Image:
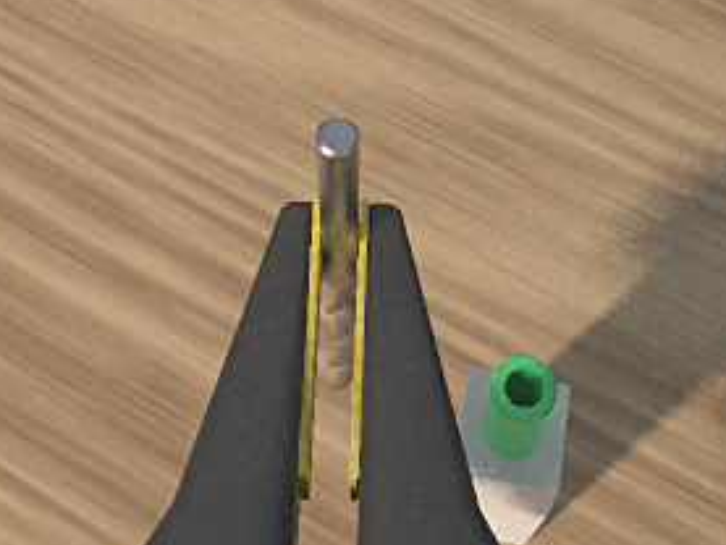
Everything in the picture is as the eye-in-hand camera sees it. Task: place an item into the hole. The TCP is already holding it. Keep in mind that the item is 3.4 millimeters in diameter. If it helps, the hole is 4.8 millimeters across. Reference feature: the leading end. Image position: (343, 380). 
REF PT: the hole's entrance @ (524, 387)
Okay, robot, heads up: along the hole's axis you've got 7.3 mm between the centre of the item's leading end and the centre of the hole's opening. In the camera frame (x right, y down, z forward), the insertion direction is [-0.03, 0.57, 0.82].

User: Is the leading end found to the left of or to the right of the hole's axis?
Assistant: left

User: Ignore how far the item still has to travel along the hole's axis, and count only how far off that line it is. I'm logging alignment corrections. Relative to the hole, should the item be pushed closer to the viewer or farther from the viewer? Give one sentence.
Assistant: It should be pushed farther from the viewer.

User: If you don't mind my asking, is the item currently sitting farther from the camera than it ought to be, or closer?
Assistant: closer

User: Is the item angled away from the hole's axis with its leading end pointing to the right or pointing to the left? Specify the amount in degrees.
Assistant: left, 1 degree

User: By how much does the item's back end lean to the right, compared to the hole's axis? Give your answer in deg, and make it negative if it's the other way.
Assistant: +1

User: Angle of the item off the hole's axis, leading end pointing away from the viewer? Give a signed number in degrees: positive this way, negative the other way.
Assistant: 0

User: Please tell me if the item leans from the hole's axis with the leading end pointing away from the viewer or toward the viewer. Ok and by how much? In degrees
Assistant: 0 degrees

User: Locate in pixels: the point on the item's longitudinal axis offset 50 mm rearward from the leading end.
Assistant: (339, 198)

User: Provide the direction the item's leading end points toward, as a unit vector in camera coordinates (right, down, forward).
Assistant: [-0.05, 0.57, 0.82]

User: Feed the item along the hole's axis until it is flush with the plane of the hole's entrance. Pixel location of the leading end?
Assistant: (345, 398)

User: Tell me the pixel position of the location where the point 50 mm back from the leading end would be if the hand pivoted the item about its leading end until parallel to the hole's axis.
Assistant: (323, 201)
